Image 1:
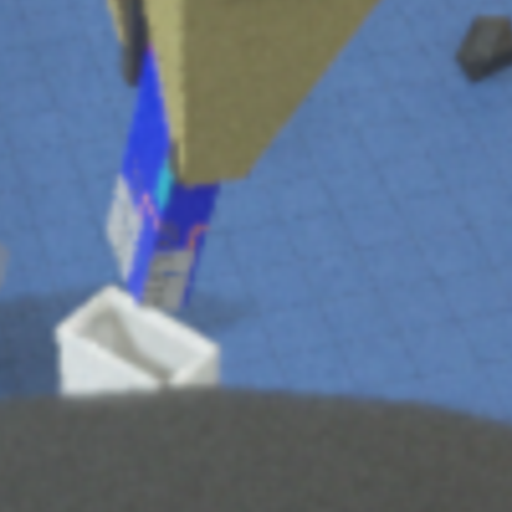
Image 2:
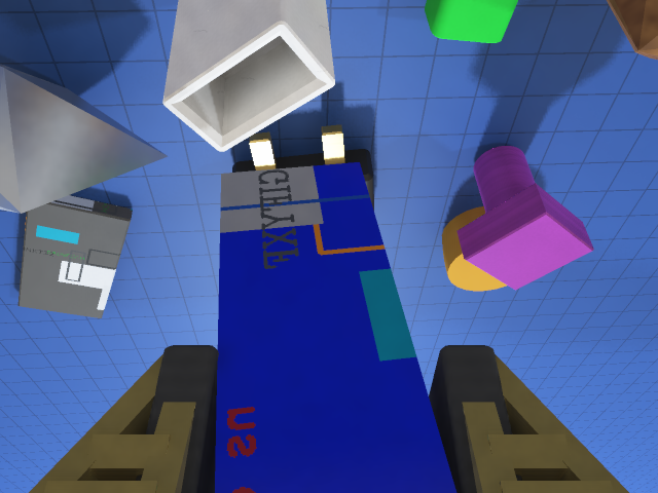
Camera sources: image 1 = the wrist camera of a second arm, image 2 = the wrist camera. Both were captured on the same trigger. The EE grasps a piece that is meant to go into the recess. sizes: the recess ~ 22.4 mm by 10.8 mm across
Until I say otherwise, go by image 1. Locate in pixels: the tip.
(145, 269)
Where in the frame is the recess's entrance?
(138, 338)
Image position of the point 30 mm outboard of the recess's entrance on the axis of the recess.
(133, 219)
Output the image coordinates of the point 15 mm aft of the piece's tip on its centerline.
(161, 206)
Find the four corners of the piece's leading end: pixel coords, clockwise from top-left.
(107, 231), (154, 229), (185, 309), (136, 312)
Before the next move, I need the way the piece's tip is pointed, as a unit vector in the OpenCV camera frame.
[-0.20, 0.66, 0.72]
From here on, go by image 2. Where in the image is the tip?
(292, 191)
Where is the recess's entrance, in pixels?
(248, 94)
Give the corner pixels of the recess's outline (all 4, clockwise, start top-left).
(180, 105), (279, 39), (317, 82), (221, 140)
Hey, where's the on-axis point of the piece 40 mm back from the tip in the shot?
(322, 415)
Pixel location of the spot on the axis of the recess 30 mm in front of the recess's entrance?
(245, 224)
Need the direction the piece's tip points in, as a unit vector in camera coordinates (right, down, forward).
[-0.12, -0.65, 0.75]
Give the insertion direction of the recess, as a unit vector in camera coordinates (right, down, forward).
[-0.07, -0.80, 0.60]
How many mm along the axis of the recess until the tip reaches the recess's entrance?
24 mm
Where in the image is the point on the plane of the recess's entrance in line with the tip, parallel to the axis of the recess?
(288, 91)
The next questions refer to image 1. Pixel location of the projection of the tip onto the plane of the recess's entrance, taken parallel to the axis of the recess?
(148, 363)
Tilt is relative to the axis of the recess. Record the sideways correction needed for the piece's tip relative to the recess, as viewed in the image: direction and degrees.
Right, 12.0°
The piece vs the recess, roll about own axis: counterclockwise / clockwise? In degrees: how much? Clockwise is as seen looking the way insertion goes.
clockwise, 34.4 degrees
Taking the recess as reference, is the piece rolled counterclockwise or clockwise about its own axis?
clockwise
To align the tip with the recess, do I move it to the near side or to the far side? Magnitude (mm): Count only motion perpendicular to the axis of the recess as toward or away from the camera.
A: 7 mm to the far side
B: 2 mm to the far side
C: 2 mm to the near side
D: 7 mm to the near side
A
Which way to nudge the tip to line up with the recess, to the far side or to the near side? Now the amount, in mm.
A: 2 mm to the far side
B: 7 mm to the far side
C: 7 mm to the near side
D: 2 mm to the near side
B
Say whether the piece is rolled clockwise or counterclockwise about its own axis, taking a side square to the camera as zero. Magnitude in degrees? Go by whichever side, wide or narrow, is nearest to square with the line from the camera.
counterclockwise, 25.1 degrees
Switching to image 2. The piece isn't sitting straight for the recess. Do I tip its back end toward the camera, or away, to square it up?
Away
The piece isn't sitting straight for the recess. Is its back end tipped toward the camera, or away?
Toward
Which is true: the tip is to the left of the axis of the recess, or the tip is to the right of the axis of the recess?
right
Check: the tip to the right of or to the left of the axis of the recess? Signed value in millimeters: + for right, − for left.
7
